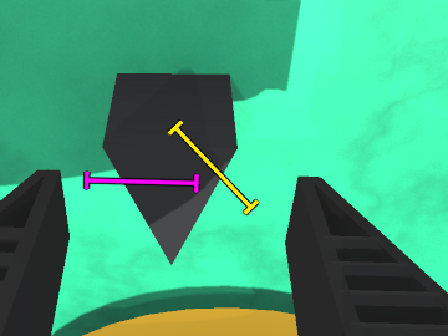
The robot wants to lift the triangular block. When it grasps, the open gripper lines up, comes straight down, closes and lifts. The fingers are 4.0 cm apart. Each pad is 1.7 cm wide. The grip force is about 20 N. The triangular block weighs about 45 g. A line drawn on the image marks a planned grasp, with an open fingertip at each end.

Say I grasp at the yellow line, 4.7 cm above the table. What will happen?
The fingers miss it, and close on air.
